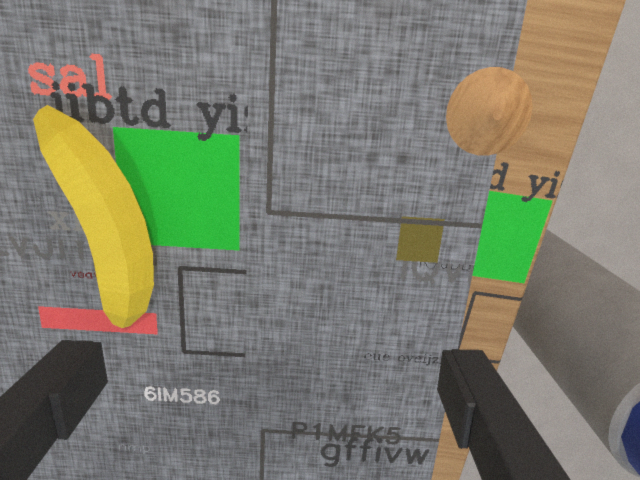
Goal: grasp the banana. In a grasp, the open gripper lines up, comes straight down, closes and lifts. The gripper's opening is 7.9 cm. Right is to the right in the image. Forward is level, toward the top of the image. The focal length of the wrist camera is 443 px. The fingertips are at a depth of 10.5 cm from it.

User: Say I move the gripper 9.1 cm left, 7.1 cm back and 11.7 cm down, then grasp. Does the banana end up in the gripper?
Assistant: No.
